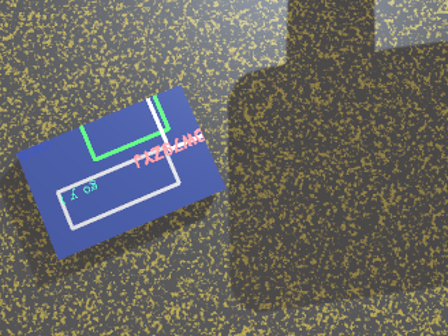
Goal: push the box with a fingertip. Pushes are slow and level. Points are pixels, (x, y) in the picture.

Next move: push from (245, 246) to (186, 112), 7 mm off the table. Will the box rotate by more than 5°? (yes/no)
yes

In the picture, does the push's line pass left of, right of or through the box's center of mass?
Right of it

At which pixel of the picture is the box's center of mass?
(120, 171)
